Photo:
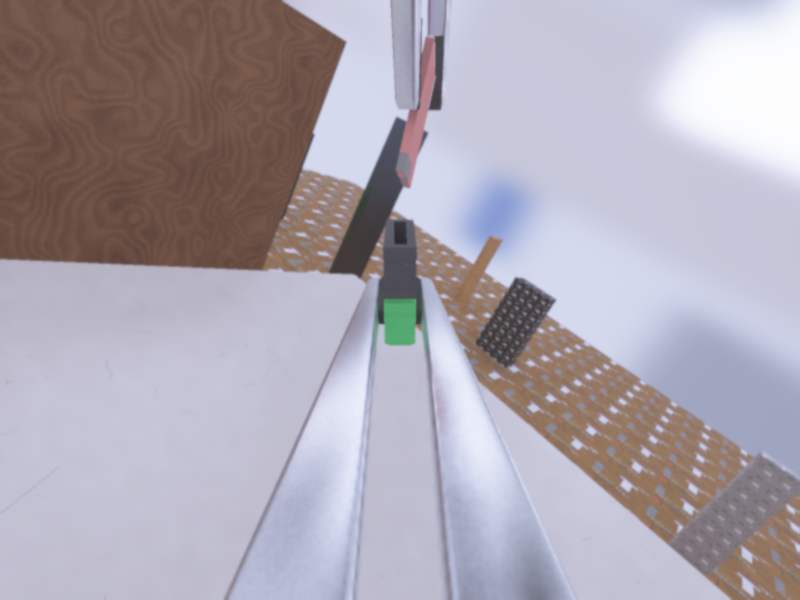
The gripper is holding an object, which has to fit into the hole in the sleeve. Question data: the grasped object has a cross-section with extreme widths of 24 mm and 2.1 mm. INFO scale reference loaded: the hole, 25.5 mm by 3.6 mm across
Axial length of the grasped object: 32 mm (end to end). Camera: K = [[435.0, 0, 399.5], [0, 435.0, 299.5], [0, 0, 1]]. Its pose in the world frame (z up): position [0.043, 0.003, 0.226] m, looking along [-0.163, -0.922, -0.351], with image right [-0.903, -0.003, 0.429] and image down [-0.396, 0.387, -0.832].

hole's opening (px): (400, 231)
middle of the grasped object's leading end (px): (403, 180)
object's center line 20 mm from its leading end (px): (420, 105)
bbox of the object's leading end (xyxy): [395, 170, 410, 188]
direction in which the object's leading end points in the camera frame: [-0.22, 0.97, 0.11]
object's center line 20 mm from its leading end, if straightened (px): (403, 98)
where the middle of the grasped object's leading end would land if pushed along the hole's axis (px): (403, 230)

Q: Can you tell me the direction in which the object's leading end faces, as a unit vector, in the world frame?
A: [-0.20, 0.28, -0.94]

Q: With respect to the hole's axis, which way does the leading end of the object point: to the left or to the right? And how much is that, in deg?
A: 13° left

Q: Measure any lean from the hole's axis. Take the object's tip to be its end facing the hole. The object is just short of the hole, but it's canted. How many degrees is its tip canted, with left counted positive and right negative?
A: +13°

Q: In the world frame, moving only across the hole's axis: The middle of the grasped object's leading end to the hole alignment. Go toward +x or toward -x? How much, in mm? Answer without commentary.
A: 0.9 mm +x

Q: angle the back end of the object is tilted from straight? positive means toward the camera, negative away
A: -17°

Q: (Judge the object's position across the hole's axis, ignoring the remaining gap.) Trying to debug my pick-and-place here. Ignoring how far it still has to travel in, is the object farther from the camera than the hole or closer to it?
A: Farther

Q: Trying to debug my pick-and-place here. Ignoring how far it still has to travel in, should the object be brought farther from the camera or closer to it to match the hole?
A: Closer

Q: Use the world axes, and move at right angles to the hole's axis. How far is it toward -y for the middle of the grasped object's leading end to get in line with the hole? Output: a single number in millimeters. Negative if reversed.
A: -1.7

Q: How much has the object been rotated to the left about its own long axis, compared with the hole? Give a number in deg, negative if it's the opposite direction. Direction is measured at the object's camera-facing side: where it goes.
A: +7

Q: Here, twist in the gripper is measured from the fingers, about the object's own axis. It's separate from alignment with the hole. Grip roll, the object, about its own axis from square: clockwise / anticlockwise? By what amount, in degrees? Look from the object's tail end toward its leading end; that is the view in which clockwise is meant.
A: 7° anticlockwise
